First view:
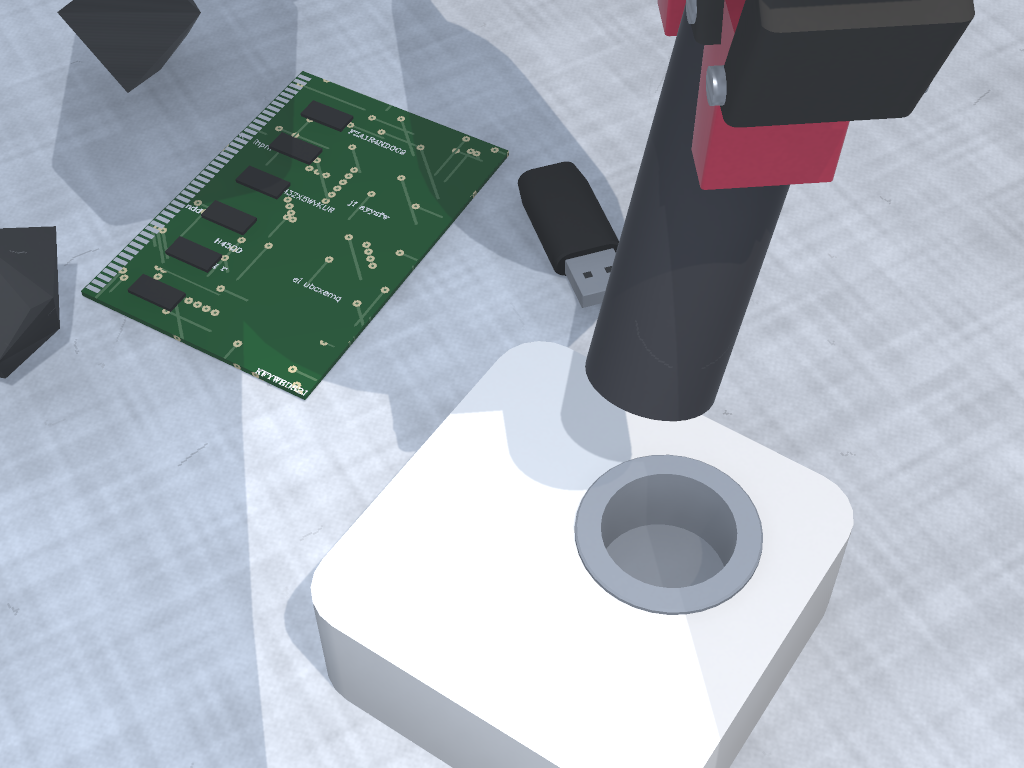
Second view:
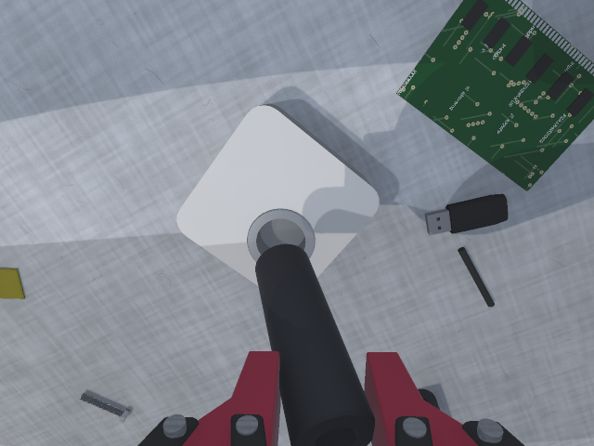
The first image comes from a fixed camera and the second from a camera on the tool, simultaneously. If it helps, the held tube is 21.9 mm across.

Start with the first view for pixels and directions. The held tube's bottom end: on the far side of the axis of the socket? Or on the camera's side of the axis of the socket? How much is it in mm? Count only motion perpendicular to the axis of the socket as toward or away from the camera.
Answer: Far side, 1 mm

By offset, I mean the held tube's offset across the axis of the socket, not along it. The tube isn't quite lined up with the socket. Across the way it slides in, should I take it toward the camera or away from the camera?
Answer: toward

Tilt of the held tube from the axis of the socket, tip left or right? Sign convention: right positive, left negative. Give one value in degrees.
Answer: -9

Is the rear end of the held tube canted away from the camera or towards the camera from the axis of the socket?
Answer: Away
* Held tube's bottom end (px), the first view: (650, 378)
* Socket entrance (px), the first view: (668, 529)
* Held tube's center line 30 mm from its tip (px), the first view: (700, 221)
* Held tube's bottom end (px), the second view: (282, 266)
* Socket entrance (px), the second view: (280, 242)
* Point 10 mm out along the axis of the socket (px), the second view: (279, 249)
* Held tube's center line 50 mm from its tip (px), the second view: (315, 373)
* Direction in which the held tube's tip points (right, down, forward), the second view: [-0.20, -0.52, 0.83]
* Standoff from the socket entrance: 41 mm
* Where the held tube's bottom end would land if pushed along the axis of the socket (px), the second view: (286, 231)
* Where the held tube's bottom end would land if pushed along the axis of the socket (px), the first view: (635, 518)

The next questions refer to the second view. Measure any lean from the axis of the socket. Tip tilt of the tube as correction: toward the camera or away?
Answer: As correction, the tip should be tilted 11° away from the camera.
